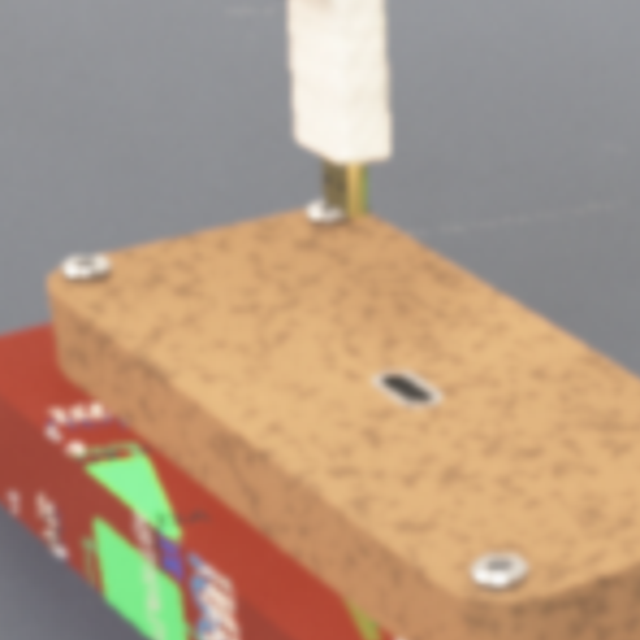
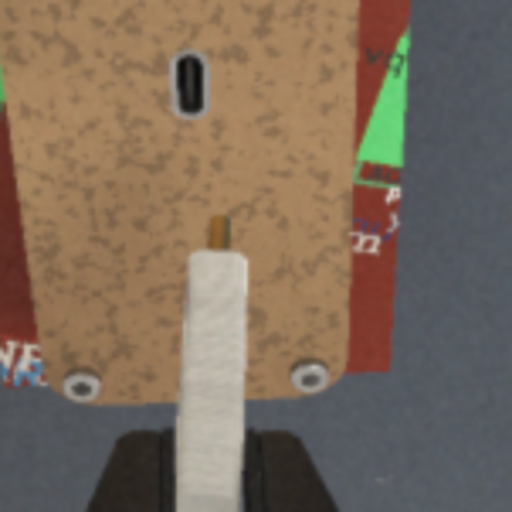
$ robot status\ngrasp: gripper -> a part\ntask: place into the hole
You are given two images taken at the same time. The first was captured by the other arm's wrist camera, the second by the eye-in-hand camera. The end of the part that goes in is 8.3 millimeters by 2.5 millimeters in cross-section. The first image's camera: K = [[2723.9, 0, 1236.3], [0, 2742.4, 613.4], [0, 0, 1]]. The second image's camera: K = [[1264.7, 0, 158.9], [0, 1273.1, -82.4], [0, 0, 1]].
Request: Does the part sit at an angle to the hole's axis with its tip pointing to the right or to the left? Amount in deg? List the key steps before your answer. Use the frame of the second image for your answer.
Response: Tip at (219, 239)
30 mm back along its center line: (207, 487)
If it were straight, that would be at (234, 473)
The difference has a component of 27.7 px to the left
At about 10.88 px/mm, that's 27.7 / 10.88 = 2.5 mm
Its back end leans asin(2.5 / 30) = 5° that way, so its tip points to the right
=> 5° right

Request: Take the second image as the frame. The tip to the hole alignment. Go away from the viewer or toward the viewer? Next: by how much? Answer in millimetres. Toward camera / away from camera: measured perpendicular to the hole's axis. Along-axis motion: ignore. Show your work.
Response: The second image: tip at (219, 239), hole at (190, 85)
The first image: tip at (346, 210), hole at (407, 389)
Let g be the gap along the axis, d the offset away from the second image's camera, and s the offset to the right in the second image
s ≈ 2.5 mm
In the second image it looks 17.1 mm out along the axis: 0.6 g + 0.8 d - 0.01 s = 17.1
In the first image it looks 20.6 mm out along the axis: 0.91 g + 0.37 d - 0.19 s = 20.6
Solving: g = 20.8 mm, d = 5.8 mm
=> 5.8 mm toward

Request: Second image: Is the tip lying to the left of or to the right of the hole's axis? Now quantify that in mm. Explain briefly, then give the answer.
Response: Tip at (219, 239), hole at (190, 85)
Gap along the axis ≈ 20.9 mm
Pushed straight in, it lands at (211, 121)
Its miss has a component of 19.6 px to the right
Scale that way ≈ 7.97 px/mm
Offset = 19.6 / 7.97 = 2.5 mm
=> 2.5 mm right

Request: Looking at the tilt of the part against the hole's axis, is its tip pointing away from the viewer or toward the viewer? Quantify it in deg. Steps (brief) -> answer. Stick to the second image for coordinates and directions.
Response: Tip at (219, 239)
30 mm back along its center line: (207, 487)
If it were straight, that would be at (234, 473)
The difference has a component of 14.2 px away from the viewer
At about 7.15 px/mm, that's 14.2 / 7.15 = 2.0 mm
Its back end leans asin(2.0 / 30) = 4° that way, so its tip points toward the viewer
=> 4° toward
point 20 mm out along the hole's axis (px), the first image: (392, 228)
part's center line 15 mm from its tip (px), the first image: (339, 79)
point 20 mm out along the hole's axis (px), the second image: (194, 195)
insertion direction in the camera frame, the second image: [-0.01, -0.49, 0.87]
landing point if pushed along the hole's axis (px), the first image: (363, 377)

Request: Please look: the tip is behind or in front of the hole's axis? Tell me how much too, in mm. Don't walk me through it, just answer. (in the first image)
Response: 4.0 mm behind

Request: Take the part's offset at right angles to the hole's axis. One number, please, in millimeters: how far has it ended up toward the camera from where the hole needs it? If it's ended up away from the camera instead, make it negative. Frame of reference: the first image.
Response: -4.0 mm
